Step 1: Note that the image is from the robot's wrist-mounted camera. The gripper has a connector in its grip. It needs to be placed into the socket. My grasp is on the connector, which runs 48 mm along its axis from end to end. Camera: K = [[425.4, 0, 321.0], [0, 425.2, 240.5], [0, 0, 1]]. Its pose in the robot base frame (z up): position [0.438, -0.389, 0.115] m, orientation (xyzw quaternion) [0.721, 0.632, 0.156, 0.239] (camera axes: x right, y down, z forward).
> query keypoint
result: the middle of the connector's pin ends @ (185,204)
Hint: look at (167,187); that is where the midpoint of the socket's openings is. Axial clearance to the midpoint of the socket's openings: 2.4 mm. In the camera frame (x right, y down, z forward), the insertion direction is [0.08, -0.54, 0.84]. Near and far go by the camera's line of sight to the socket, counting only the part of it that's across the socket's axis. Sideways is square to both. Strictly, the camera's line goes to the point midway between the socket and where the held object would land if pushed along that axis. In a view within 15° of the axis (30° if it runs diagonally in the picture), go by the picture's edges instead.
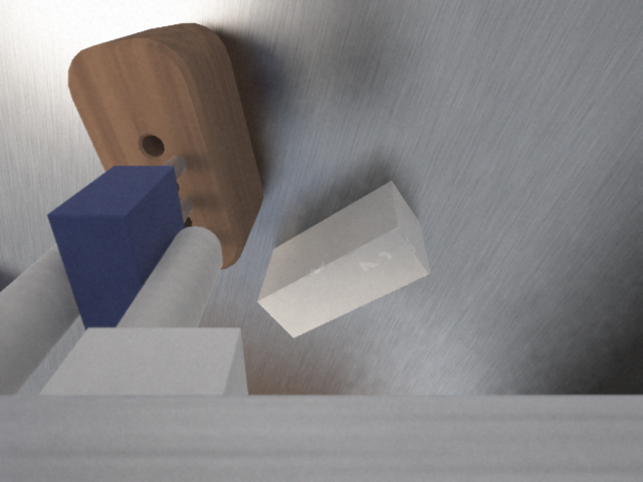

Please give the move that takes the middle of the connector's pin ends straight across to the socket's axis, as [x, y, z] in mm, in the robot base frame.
[-4.8, -4.6, 0.0]

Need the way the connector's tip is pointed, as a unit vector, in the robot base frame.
[0.07, -0.09, -0.99]

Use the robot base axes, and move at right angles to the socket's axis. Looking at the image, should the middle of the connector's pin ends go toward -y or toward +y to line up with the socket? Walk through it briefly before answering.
Move to the right ≈ -6.6 mm, along [0.78, 0.63, 0.00]
Move away from the viewer ≈ 0.6 mm, along [0.63, -0.78, 0.00]
y: -6.6 × 0.63 + 0.6 × -0.78 = -4.6 mm
So: -y

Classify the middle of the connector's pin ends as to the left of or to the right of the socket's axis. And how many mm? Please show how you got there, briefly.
Tip at (185,204), socket at (167,187)
Gap along the axis ≈ 2.4 mm
Pushed straight in, it lands at (188,200)
Its miss has a component of 24.5 px to the right
Scale that way ≈ 3.71 px/mm
Offset = 24.5 / 3.71 = 6.6 mm
So: Right, 6.6 mm

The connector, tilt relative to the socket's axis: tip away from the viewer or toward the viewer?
Away

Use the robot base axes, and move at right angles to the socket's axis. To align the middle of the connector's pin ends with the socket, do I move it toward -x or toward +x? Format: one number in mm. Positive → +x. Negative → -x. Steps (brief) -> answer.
Move to the right ≈ -6.6 mm, along [0.78, 0.63, 0.00]
Move away from the viewer ≈ 0.6 mm, along [0.63, -0.78, 0.00]
x: -6.6 × 0.78 + 0.6 × 0.63 = -4.8 mm
So: -4.8

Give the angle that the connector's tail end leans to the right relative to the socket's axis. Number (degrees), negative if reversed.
0

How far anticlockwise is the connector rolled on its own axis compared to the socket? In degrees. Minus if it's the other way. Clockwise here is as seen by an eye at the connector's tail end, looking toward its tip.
-9

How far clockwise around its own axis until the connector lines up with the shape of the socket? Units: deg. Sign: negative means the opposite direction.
-9

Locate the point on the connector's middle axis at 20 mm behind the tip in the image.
(161,237)

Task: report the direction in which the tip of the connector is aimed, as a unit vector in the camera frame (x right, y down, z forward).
[0.00, -0.47, 0.88]

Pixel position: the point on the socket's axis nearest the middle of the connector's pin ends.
(164,191)

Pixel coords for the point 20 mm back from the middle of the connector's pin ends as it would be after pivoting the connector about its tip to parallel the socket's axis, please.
(156,243)
